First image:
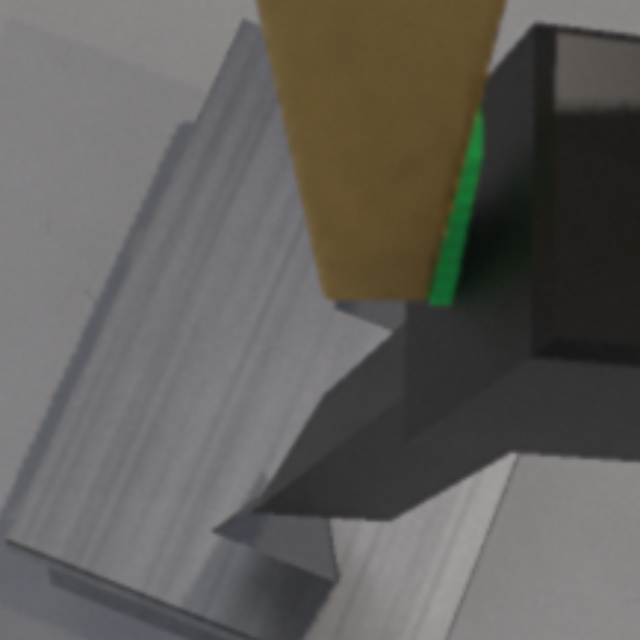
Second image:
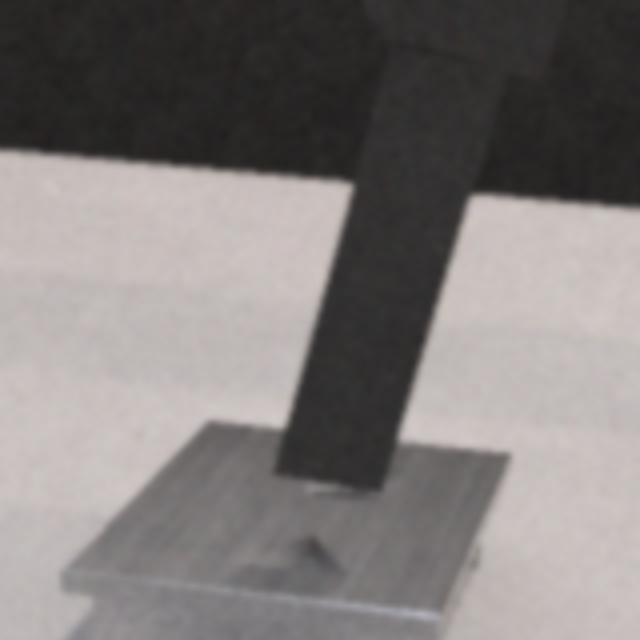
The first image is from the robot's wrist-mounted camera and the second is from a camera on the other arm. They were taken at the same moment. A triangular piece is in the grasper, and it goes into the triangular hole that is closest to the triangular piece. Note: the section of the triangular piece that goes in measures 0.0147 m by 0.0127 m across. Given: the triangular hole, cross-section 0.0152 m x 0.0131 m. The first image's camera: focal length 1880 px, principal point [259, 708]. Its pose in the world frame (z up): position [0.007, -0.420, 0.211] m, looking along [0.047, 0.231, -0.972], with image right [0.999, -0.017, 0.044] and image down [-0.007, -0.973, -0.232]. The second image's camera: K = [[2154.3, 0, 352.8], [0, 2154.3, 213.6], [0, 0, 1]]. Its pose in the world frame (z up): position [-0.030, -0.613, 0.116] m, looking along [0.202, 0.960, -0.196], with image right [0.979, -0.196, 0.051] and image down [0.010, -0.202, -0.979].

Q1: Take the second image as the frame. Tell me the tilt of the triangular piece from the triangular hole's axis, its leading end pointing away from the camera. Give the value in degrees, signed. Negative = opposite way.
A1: 7
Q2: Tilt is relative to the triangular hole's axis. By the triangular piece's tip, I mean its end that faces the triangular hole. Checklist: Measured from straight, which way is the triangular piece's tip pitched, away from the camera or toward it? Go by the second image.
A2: The tip is pitched 7° away from the camera.
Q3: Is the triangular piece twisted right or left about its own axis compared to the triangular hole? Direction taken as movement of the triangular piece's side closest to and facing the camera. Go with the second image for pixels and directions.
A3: right
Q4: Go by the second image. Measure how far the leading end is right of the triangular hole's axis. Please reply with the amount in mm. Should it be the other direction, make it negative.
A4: 2.3
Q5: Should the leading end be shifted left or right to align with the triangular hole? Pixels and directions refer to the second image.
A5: left
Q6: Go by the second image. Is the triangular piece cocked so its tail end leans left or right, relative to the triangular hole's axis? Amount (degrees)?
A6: 12° right
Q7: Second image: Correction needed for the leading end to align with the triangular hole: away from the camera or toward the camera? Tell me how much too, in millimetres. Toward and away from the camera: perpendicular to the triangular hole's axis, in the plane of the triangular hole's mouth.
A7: 1.3 mm toward
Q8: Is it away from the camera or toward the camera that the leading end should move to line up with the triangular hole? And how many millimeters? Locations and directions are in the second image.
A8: 1.3 mm toward
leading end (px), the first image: [320, 477]
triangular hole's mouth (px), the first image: [289, 521]
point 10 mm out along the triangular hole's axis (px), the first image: [295, 490]
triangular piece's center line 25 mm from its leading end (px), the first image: [393, 424]
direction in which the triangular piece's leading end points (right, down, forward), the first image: [-0.23, 0.07, 0.97]
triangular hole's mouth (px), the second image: [299, 557]
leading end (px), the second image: [322, 470]
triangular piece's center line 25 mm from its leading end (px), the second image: [372, 295]
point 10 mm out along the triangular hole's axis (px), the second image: [303, 484]
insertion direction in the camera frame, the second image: [-0.05, 0.98, 0.20]
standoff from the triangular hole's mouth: 11.5 mm
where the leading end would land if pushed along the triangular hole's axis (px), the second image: [317, 555]
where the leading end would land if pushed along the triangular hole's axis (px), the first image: [312, 514]
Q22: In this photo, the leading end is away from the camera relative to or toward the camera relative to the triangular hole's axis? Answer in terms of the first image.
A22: away
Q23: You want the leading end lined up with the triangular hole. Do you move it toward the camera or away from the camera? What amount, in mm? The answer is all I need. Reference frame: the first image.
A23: 1.3 mm toward
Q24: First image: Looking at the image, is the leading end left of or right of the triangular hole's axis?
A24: right
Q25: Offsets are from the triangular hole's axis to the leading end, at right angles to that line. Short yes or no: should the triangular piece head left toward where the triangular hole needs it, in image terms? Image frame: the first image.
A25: Yes
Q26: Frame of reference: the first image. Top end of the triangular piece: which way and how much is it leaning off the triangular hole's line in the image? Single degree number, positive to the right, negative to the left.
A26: 12°
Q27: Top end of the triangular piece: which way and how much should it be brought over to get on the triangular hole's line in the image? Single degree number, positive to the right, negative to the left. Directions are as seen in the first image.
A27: -12°
